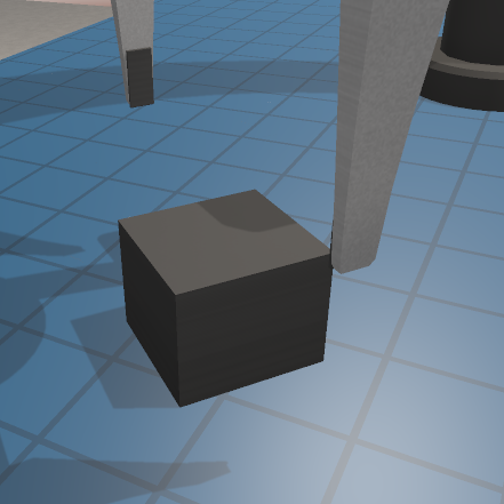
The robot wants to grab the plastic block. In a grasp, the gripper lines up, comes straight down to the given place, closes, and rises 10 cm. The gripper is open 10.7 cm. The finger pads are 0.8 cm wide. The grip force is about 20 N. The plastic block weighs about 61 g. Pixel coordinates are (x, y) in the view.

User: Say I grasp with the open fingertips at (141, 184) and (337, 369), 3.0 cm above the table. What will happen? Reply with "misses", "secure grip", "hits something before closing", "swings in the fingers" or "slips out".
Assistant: secure grip
